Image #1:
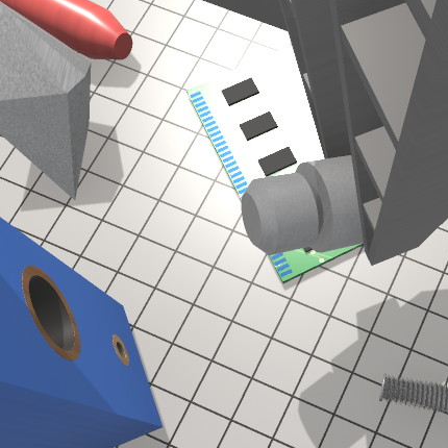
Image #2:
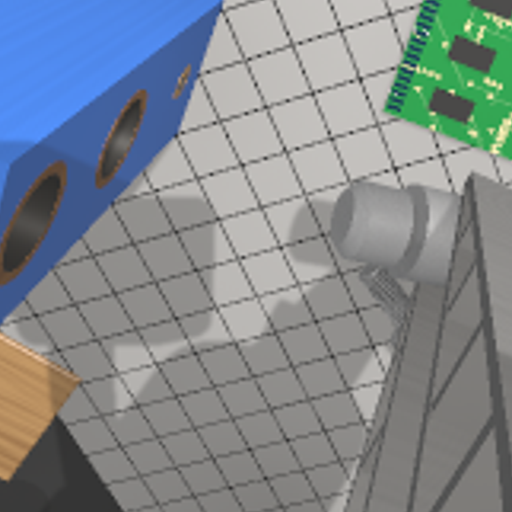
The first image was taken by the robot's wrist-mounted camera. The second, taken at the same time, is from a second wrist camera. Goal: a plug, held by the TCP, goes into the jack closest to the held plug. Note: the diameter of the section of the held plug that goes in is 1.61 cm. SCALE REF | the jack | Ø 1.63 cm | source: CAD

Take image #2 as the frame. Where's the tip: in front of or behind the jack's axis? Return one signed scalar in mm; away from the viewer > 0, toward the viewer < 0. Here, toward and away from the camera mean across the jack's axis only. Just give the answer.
-2
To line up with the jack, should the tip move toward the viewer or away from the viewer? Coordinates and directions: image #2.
away
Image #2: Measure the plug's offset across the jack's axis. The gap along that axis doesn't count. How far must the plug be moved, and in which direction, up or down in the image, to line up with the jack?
3 mm down
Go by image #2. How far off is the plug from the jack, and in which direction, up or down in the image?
3 mm up
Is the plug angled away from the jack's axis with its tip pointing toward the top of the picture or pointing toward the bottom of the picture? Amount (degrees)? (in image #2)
10° down
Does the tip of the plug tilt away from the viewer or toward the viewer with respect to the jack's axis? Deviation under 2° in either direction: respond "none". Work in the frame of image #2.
toward
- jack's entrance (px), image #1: (52, 313)
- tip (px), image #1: (251, 219)
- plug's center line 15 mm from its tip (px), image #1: (315, 207)
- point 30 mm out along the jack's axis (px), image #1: (195, 257)
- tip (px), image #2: (342, 216)
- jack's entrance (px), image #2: (121, 138)
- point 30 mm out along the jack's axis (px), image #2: (272, 202)
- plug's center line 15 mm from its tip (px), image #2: (409, 231)
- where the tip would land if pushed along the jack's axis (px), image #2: (126, 124)
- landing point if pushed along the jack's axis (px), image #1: (47, 298)
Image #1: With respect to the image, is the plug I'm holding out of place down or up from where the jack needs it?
up
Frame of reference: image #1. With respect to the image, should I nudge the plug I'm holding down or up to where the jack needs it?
down
